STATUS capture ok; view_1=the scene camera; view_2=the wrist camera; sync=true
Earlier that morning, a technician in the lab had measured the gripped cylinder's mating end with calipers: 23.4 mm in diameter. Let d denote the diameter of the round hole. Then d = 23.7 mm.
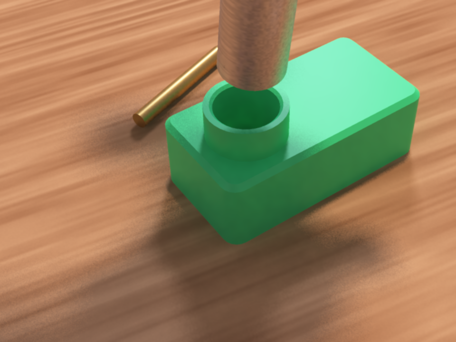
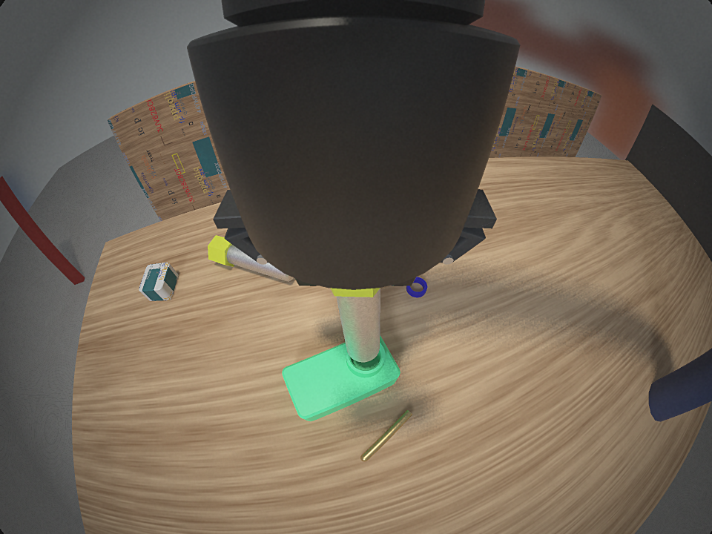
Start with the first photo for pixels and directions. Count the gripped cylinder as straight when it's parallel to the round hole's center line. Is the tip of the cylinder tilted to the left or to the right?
The tip is tilted to the left.

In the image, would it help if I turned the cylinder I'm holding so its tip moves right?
Yes

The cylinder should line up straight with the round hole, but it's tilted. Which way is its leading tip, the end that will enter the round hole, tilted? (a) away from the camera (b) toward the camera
a
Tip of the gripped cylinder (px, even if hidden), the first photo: (251, 69)
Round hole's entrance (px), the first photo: (246, 104)
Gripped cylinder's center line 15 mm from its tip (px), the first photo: (254, 35)
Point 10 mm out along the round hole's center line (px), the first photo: (245, 81)
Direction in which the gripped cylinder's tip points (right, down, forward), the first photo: [-0.05, 0.60, 0.80]
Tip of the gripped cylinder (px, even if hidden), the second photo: (363, 348)
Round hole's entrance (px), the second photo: (365, 354)
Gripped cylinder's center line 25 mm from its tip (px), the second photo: (361, 331)
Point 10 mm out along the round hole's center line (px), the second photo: (365, 350)
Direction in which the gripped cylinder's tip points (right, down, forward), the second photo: [0.06, 0.69, 0.72]
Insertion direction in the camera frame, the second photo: [0.00, 0.59, 0.81]
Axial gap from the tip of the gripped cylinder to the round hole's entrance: 15.0 mm
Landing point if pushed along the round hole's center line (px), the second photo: (362, 354)
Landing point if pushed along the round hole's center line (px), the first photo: (251, 103)
